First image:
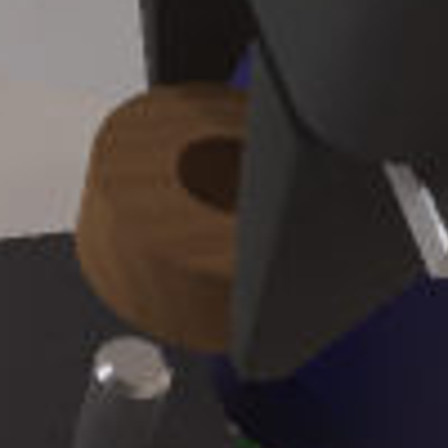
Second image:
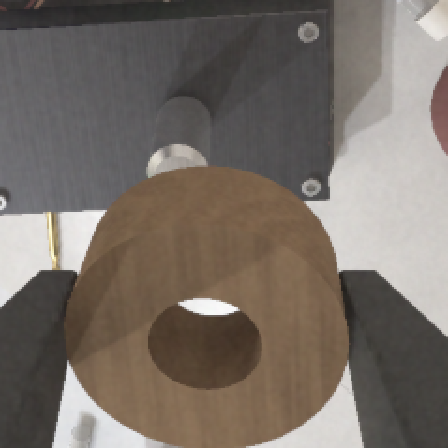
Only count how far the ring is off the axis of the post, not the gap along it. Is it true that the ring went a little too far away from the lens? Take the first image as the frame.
No
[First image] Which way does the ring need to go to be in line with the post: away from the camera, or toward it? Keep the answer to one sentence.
It needs to go away from the camera.
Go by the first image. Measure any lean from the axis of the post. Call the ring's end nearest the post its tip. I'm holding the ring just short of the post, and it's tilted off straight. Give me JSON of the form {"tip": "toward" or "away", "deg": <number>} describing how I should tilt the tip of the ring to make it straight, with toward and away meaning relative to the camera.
{"tip": "away", "deg": 2.1}
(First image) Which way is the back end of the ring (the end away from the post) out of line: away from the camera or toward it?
Away from the camera
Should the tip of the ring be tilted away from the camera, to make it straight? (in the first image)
Yes
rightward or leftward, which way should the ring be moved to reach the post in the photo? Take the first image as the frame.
leftward
